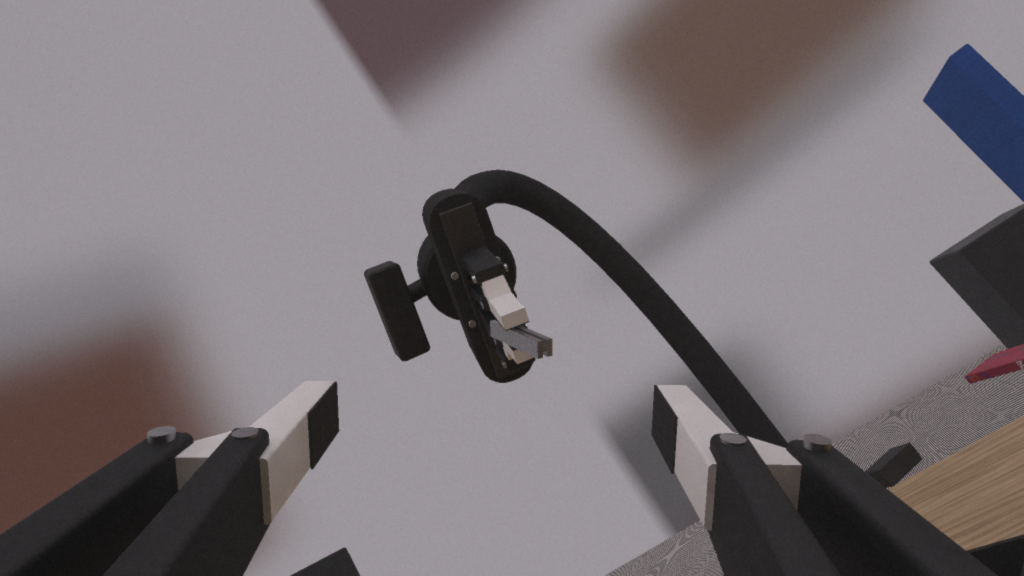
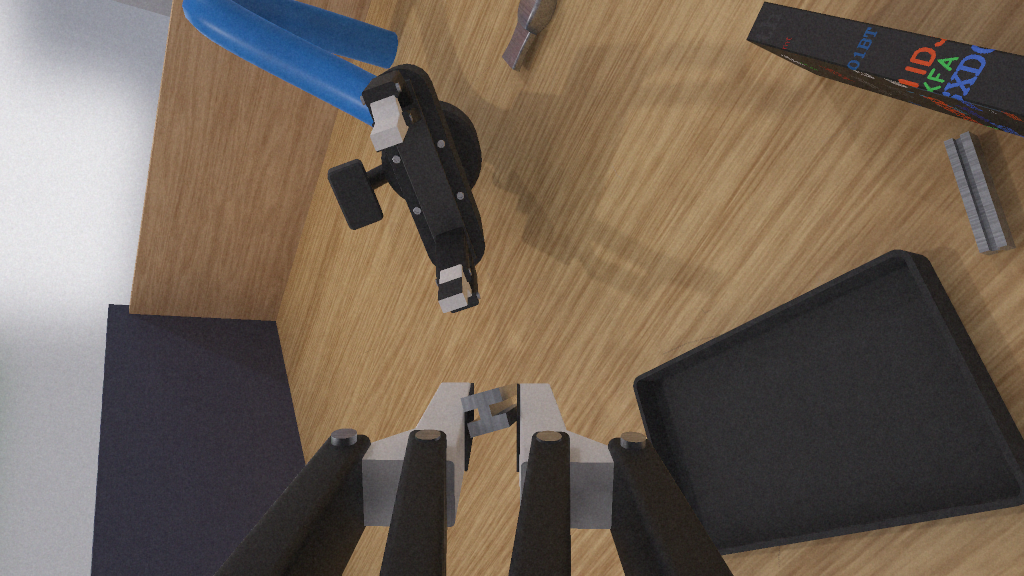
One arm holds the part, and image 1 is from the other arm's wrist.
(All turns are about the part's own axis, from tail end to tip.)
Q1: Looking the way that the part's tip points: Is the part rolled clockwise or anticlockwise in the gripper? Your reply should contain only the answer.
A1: Anticlockwise
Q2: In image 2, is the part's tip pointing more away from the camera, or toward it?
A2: Away
